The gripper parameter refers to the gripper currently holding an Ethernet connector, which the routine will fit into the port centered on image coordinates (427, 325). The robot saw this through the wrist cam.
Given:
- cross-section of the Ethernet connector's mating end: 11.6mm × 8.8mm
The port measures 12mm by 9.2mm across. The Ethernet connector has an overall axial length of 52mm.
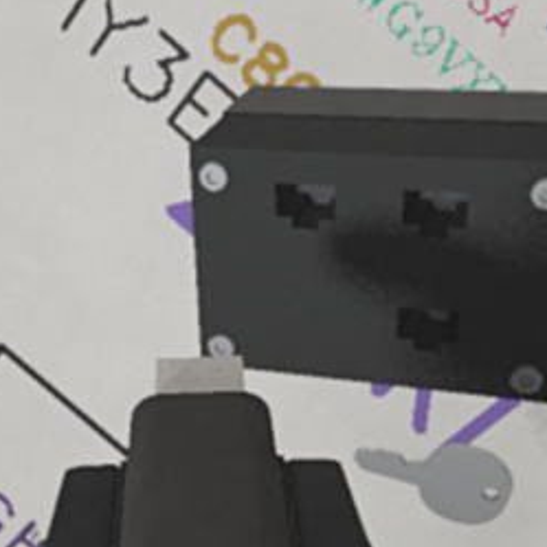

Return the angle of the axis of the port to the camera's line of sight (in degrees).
27 degrees

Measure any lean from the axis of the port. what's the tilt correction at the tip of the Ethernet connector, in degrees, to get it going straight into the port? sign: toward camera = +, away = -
+7°

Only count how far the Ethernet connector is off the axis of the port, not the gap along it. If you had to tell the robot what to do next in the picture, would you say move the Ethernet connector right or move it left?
I'd say move it right.

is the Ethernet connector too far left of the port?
yes

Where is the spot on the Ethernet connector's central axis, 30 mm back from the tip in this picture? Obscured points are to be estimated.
(203, 505)

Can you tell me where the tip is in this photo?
(199, 377)

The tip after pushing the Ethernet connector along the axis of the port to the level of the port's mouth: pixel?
(319, 198)

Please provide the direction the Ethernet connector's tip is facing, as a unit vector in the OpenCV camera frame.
[0.01, -0.48, 0.87]

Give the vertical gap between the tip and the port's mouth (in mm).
73.6 mm

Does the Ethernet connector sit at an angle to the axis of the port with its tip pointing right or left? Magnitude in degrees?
left, 18 degrees

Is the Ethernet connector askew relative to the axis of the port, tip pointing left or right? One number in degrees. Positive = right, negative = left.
-18

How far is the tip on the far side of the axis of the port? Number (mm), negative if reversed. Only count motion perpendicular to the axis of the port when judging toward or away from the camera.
-15.3

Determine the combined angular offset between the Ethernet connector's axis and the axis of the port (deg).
19 degrees
